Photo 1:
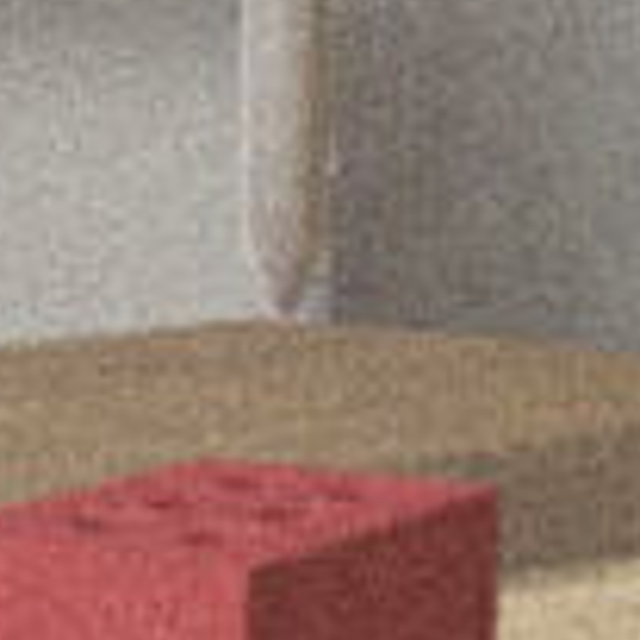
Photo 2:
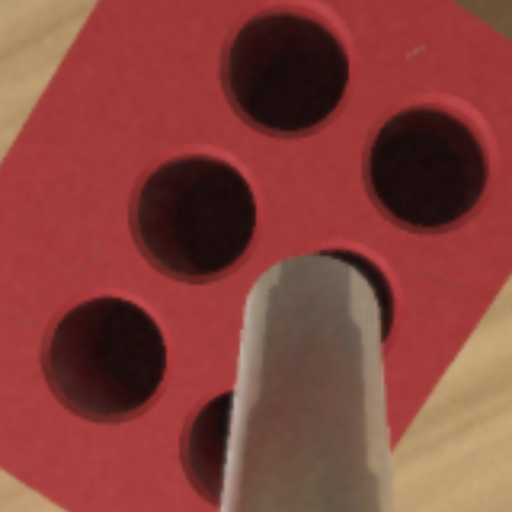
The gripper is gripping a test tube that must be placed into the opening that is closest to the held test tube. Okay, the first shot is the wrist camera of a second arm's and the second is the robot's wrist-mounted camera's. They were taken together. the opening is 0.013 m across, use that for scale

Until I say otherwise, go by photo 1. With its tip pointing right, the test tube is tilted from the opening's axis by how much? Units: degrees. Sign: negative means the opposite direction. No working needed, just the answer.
-1
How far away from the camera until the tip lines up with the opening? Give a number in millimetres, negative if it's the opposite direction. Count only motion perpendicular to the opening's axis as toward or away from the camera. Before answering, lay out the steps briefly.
Tip at (286, 318), opening at (302, 512)
Gap along the axis ≈ 26.2 mm
Pushed straight in, it lands at (287, 508)
Its miss has a component of 3.9 px farther from the camera
Scale that way ≈ 1.34 px/mm
Offset = 3.9 / 1.34 = 2.9 mm
Answer: -2.9
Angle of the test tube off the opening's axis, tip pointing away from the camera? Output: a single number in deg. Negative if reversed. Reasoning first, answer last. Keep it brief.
If it were straight, the test tube would be seen about 85° from end-on
It's seen about 67° from end-on
Its tail end leans 85 - 67 = 18° closer to the camera, so its tip points farther from the camera
Answer: 18
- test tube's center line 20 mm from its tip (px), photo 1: (287, 178)
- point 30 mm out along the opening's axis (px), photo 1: (301, 291)
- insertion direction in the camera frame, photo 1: [0.02, 0.95, 0.31]
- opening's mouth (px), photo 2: (336, 308)
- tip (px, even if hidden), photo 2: (312, 282)
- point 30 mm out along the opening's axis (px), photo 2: (334, 315)
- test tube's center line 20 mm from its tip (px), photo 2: (310, 356)
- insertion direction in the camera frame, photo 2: [0.03, -0.21, 0.98]
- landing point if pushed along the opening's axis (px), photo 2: (317, 280)
